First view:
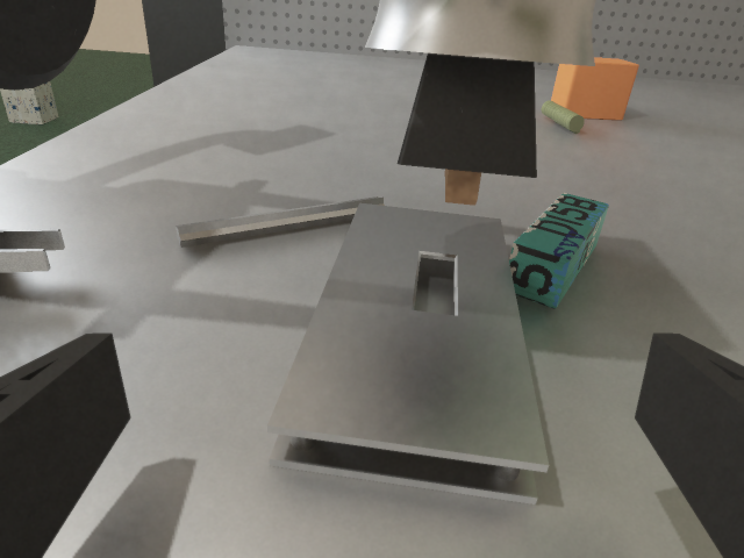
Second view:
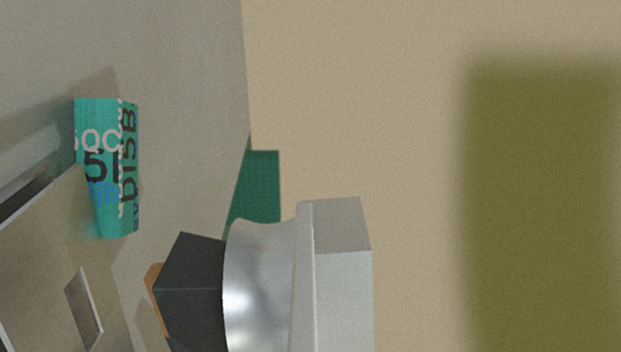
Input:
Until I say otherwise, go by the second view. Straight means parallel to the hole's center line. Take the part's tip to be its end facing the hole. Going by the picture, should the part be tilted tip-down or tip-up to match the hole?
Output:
tip-up

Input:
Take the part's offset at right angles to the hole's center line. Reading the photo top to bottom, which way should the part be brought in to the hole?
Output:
Toward the bottom

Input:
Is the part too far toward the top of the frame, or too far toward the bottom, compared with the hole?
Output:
Too far toward the top

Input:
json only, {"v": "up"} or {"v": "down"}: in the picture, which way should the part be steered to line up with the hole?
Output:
{"v": "down"}

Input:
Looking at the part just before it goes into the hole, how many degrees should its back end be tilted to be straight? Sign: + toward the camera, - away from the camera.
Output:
-5°
